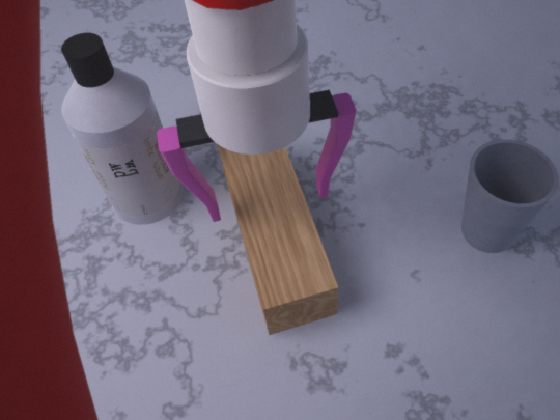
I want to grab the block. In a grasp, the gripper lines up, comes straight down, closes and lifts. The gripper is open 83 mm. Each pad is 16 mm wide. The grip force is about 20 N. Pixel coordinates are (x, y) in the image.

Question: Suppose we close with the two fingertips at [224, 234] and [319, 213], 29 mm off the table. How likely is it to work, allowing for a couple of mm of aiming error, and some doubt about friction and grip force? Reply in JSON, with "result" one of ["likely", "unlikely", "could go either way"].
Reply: {"result": "likely"}
